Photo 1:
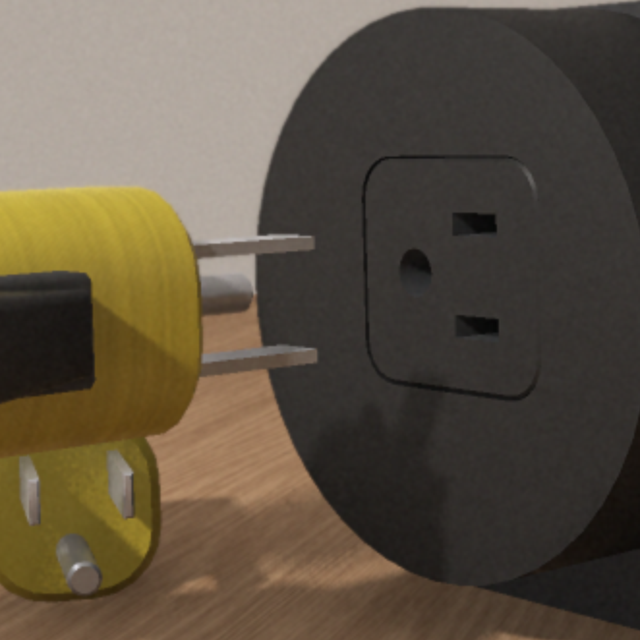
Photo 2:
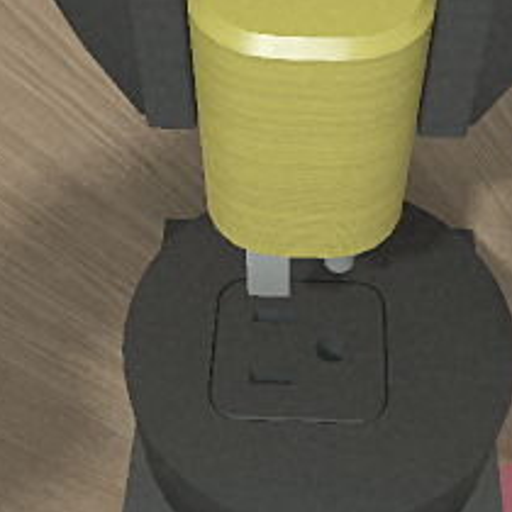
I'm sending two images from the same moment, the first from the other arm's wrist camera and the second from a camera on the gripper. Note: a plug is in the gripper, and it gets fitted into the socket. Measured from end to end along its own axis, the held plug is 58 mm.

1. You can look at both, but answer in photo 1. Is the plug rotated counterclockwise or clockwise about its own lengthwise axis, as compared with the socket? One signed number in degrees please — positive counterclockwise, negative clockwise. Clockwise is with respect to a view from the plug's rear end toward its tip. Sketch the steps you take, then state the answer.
Across its tip, its midline runs from (272, 233) to (275, 356)
Matched to the socket, that would run from (272, 233) to (275, 356)
So it's rolled about 0°
Final answer: 0
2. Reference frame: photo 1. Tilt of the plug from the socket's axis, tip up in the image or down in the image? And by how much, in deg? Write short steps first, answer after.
Tip at (273, 295)
20 mm back along its center line: (128, 309)
If it were straight, that would be at (128, 310)
The difference has a component of 0.7 px up in the image
At about 9.16 px/mm, that's 0.7 / 9.16 = 0.1 mm
Its rear end leans asin(0.1 / 20) = 0° that way
Final answer: 0°
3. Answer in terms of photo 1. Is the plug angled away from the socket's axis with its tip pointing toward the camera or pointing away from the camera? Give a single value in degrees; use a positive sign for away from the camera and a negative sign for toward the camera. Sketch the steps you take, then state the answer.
Tip at (273, 295)
20 mm back along its center line: (128, 309)
If it were straight, that would be at (128, 310)
The difference has a component of 0.1 px toward the camera
At about 4.91 px/mm, that's 0.1 / 4.91 = 0.0 mm
Its rear end leans asin(0.0 / 20) = 0° that way
Final answer: 0
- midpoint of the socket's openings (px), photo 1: (446, 274)
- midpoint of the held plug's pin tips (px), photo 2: (302, 260)
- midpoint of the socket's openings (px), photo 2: (299, 346)
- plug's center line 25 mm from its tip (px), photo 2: (305, 159)
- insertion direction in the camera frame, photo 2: [-0.01, 0.62, 0.79]
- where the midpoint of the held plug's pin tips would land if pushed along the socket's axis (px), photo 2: (299, 345)
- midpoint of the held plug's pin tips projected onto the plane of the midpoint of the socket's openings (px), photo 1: (446, 277)
